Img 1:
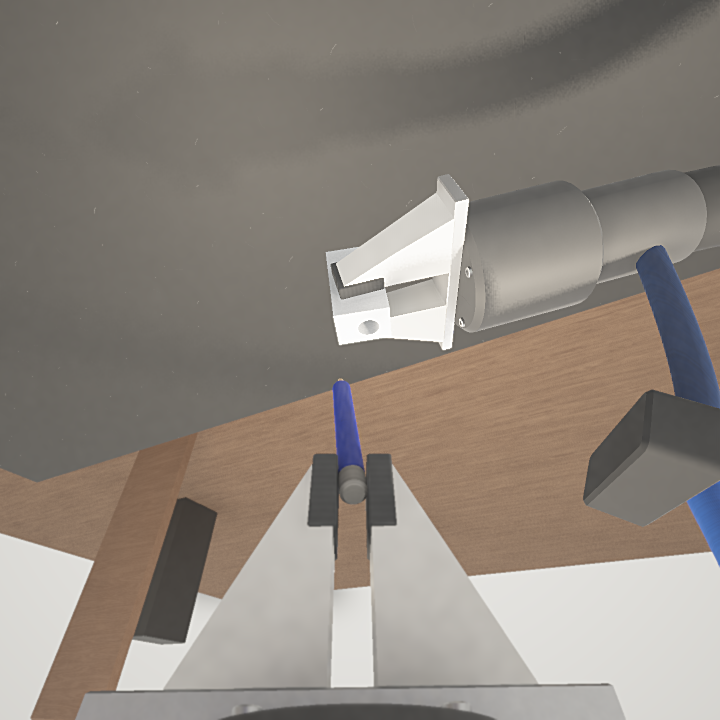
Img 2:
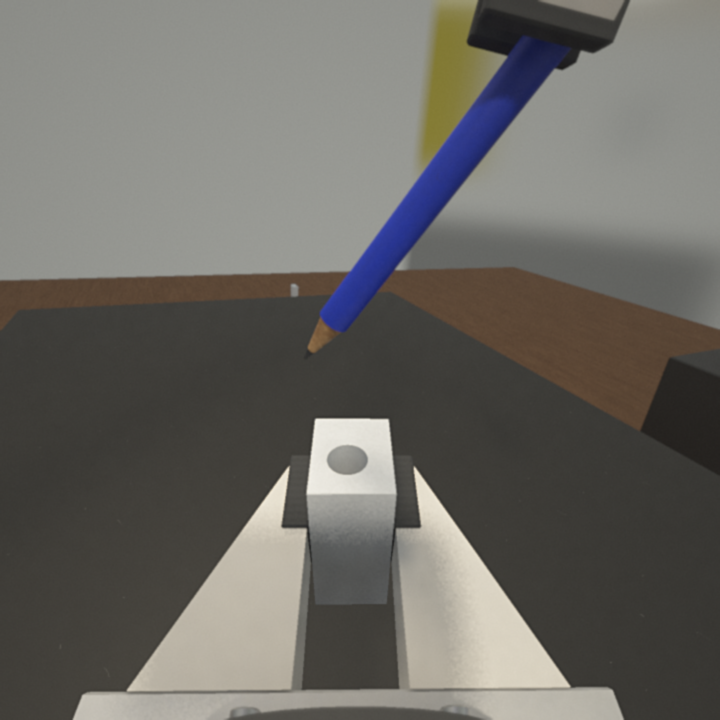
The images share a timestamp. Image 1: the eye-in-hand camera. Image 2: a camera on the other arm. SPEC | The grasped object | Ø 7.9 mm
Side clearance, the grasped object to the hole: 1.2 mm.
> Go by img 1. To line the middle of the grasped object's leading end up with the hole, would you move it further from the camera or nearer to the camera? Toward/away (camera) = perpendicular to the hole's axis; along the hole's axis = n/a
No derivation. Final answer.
nearer

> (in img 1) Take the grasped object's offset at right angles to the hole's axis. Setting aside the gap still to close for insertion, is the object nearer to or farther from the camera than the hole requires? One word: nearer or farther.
farther

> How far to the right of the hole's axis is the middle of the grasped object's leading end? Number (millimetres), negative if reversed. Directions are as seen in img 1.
-17.0

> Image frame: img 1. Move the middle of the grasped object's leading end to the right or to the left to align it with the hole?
right

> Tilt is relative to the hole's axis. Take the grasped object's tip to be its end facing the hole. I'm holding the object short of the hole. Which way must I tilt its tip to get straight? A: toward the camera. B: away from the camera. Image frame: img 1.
A

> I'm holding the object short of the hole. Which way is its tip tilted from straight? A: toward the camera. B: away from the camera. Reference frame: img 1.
B
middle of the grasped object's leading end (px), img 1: (340, 378)
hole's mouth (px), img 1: (368, 327)
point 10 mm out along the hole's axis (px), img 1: (371, 343)
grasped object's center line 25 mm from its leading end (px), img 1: (342, 398)
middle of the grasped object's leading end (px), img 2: (305, 358)
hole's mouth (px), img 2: (347, 459)
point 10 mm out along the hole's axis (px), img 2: (347, 429)
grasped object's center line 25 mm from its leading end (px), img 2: (360, 285)
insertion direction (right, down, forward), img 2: [-0.01, 0.84, 0.54]
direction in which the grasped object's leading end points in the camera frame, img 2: [-0.58, 0.67, 0.46]
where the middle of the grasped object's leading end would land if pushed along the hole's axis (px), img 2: (308, 414)
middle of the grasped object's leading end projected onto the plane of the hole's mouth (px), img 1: (336, 347)

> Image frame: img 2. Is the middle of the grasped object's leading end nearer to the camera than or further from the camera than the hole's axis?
further

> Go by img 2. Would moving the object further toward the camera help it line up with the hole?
Yes

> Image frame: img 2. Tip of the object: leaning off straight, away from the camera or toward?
Away

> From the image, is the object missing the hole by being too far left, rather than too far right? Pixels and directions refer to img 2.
Yes
